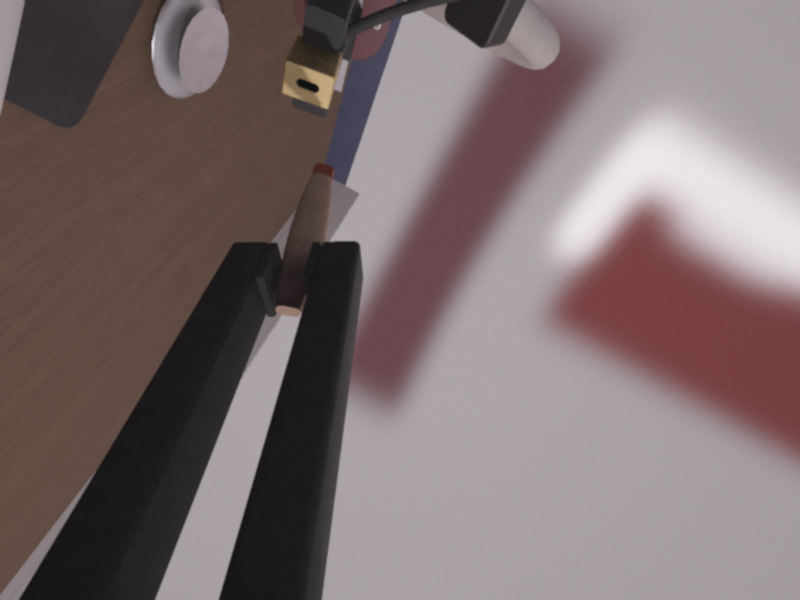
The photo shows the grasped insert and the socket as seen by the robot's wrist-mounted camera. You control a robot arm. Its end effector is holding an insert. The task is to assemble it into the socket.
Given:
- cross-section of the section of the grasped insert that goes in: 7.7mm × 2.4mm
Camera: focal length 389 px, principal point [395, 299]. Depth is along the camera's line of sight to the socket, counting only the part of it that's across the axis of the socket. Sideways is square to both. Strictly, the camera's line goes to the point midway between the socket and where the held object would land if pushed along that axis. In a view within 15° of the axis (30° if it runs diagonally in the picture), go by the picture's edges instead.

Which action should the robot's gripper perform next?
Roll the insert 3° clockwise, as seen from its tail end. Move the insert 14 mm left and 14 mm to the near side. Then push it straight in.
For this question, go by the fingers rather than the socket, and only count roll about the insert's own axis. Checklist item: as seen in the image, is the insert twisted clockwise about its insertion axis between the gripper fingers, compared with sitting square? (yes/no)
Yes
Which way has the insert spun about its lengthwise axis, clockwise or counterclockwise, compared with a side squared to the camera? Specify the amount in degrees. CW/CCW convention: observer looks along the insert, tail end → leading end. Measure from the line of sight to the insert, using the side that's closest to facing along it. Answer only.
Counterclockwise, 3°
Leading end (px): [324, 166]
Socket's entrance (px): [307, 85]
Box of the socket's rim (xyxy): [297, 79, 318, 91]
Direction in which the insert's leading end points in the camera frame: [0.04, -0.80, 0.60]
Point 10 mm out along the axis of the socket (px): [302, 98]
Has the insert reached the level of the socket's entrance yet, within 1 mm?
No
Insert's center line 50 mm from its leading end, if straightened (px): [300, 265]
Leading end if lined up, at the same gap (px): [295, 119]
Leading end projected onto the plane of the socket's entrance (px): [333, 131]
